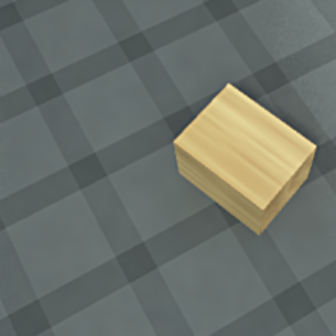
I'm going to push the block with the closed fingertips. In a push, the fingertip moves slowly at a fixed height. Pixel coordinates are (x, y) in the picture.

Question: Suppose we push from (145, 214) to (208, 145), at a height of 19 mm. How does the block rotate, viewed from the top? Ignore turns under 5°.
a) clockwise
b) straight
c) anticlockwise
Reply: a
